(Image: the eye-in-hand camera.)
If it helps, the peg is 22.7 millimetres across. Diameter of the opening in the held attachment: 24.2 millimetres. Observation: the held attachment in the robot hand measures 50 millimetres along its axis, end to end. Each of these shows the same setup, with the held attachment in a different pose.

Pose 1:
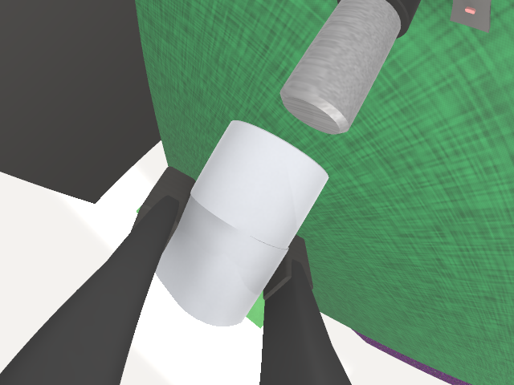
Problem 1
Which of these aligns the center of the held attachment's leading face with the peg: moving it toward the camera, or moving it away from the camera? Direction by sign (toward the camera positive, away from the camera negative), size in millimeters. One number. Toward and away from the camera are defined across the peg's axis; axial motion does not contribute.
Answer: 3.1
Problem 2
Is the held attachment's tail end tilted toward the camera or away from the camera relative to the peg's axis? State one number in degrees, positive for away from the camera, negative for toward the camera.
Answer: 0
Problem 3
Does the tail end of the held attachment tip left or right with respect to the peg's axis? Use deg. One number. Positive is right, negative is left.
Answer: 0
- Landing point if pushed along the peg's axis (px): (301, 114)
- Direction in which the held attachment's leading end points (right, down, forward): [0.50, -0.86, -0.06]

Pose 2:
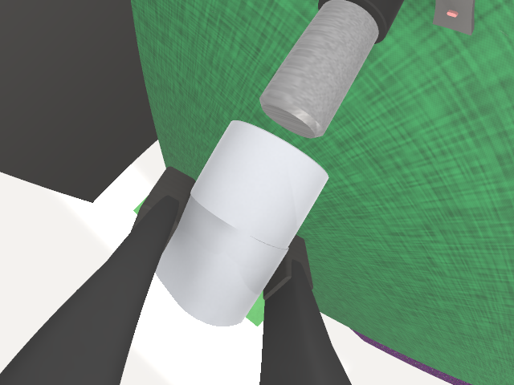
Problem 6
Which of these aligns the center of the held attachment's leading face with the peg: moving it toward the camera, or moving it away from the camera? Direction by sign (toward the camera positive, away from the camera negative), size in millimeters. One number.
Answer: -2.9
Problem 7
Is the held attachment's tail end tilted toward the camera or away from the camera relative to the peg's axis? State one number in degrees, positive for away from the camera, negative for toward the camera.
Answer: 0
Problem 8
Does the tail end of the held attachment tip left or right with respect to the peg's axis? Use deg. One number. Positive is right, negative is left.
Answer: 0
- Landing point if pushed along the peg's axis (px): (295, 123)
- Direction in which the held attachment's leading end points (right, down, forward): [0.50, -0.86, -0.06]

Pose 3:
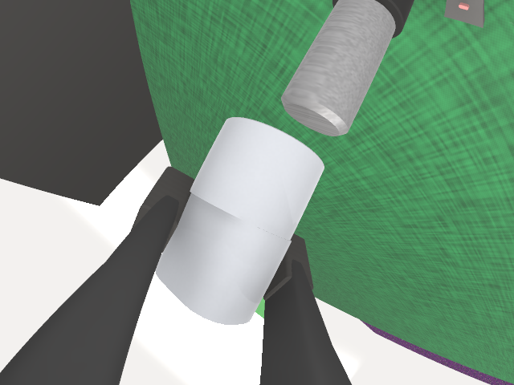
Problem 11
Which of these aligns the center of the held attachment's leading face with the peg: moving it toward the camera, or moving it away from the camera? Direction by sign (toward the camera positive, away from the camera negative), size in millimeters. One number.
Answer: 1.4
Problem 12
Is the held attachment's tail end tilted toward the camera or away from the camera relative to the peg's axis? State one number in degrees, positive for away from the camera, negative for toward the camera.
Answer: -7
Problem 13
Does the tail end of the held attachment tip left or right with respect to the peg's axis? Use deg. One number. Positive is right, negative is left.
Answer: 2
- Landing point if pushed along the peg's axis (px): (292, 112)
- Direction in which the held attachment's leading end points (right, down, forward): [0.44, -0.90, 0.02]

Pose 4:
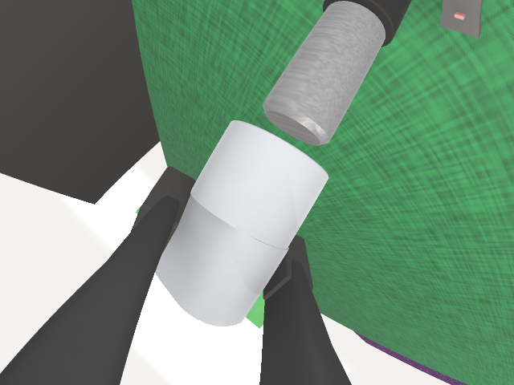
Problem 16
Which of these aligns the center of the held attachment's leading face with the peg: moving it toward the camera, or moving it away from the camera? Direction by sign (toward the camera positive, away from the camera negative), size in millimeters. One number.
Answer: 0.0
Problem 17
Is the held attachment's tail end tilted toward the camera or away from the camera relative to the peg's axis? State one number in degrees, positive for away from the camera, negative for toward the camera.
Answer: 0
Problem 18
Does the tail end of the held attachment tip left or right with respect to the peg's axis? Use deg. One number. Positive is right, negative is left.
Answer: 0
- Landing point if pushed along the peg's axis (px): (292, 128)
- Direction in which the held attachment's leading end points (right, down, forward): [0.50, -0.86, -0.06]

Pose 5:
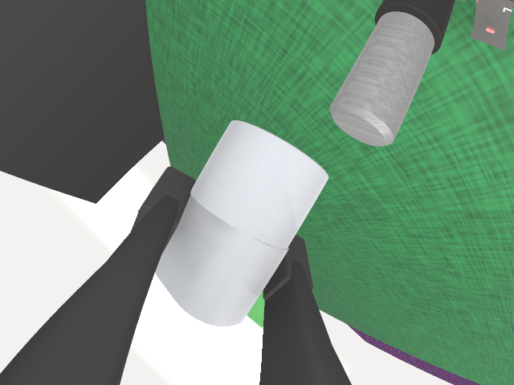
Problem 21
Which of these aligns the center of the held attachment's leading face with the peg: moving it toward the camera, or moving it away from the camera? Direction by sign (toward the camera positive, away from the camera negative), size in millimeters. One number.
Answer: -2.5
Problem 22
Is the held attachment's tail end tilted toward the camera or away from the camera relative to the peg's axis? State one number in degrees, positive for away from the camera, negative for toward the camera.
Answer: 0
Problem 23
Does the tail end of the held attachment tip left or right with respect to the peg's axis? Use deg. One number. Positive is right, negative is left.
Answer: 0
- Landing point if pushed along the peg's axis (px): (310, 98)
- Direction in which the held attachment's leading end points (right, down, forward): [0.50, -0.86, -0.06]

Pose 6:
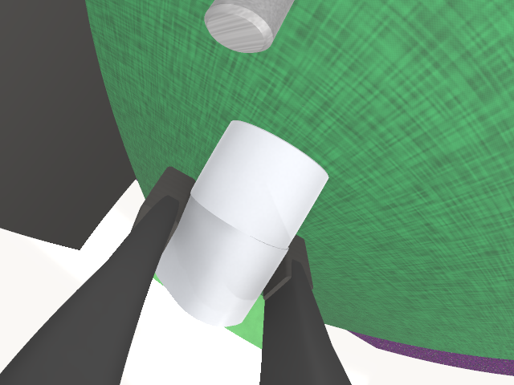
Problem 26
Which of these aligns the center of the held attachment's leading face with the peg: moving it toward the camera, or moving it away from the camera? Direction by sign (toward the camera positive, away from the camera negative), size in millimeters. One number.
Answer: 4.9
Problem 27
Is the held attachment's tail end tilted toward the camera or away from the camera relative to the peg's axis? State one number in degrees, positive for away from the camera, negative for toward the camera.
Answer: 8
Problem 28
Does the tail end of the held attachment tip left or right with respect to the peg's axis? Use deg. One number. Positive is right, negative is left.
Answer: -8
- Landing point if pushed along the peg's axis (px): (308, 75)
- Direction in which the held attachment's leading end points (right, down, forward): [0.50, -0.86, -0.06]

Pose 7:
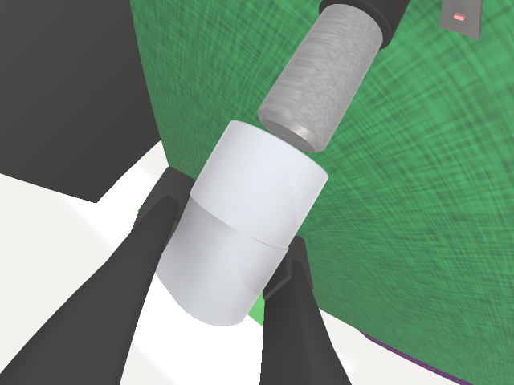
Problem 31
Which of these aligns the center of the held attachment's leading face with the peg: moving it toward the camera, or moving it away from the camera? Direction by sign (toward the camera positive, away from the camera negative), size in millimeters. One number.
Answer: 0.0
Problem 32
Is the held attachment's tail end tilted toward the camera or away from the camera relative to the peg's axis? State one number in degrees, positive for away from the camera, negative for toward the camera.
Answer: 0
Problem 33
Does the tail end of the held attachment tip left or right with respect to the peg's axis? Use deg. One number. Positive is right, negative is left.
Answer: 0
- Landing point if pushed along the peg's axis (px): (287, 136)
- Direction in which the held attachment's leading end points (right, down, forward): [0.50, -0.86, -0.07]

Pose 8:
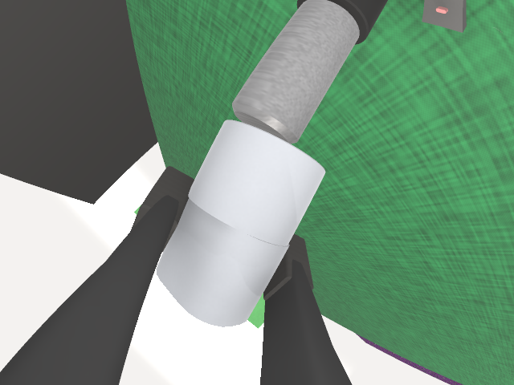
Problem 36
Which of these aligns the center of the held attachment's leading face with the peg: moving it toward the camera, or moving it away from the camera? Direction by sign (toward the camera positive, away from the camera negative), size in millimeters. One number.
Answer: -1.6
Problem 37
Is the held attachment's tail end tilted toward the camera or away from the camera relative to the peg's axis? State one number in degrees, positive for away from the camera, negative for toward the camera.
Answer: 0
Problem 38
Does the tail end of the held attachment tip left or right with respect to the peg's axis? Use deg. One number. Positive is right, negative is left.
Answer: 3
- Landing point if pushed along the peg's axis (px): (280, 138)
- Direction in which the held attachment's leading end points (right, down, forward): [0.46, -0.89, -0.08]
